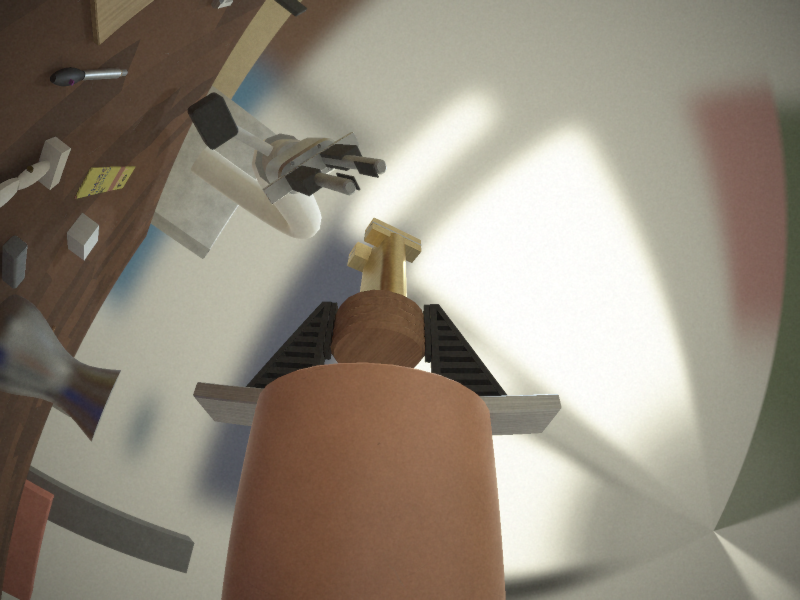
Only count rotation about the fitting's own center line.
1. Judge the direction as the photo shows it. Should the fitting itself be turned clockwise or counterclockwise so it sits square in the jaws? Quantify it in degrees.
29.9° counterclockwise
